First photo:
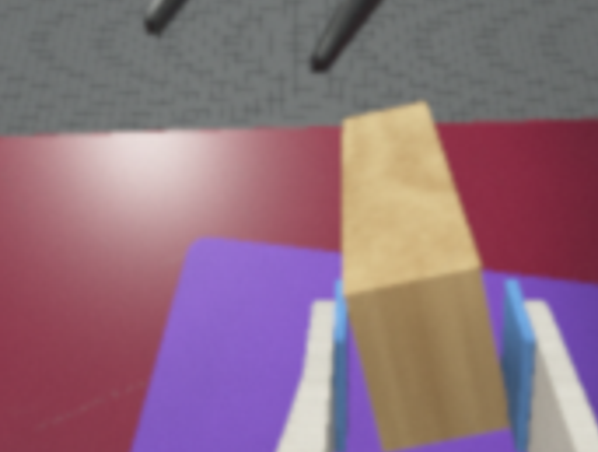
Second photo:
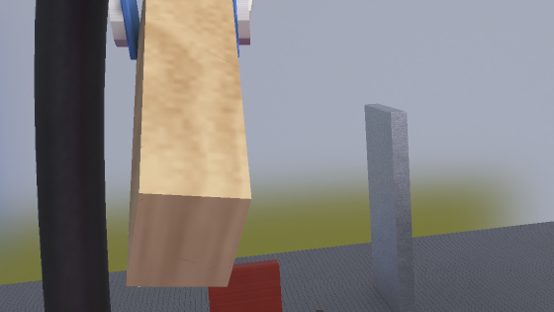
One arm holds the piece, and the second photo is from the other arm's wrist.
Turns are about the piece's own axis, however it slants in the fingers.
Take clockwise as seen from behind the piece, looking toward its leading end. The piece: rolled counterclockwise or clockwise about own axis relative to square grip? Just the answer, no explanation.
Counterclockwise
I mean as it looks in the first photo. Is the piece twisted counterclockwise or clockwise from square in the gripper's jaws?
Counterclockwise
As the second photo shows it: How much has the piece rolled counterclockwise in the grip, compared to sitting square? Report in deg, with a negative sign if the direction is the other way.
-12
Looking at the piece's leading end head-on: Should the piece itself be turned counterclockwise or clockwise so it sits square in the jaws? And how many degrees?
Counterclockwise, 12°
